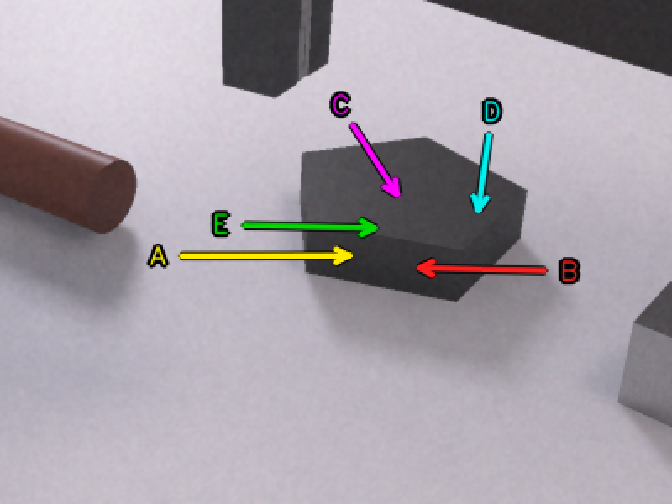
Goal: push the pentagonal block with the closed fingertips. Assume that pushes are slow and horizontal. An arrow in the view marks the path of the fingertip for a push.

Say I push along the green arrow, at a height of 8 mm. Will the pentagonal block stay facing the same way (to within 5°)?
No.
